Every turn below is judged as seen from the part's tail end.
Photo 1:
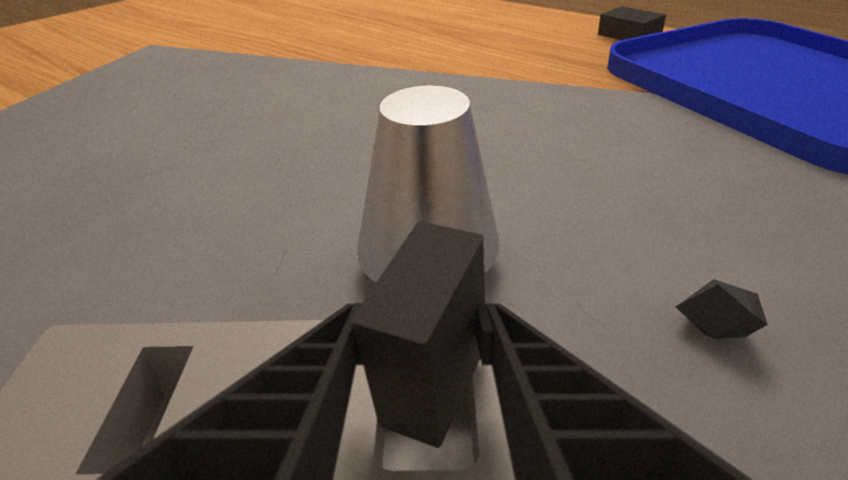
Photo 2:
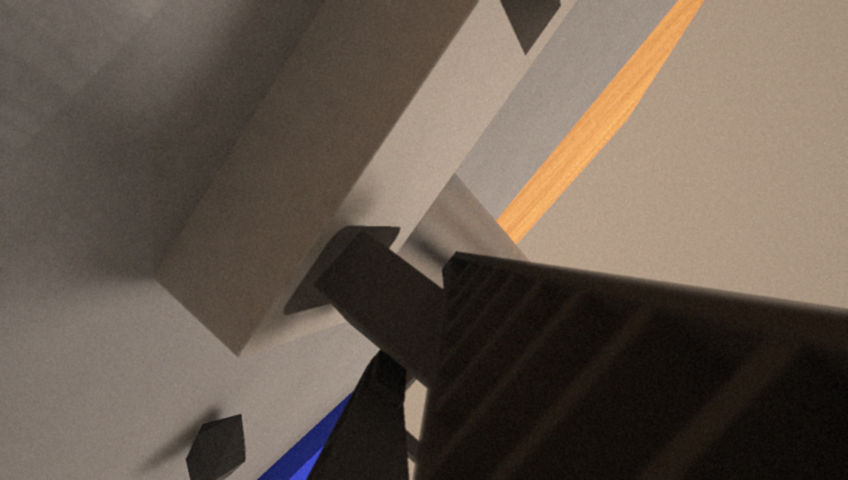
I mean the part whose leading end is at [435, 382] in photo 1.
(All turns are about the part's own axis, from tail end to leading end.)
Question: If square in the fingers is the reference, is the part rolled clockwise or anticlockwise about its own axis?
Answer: clockwise
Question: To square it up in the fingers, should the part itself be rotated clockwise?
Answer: no
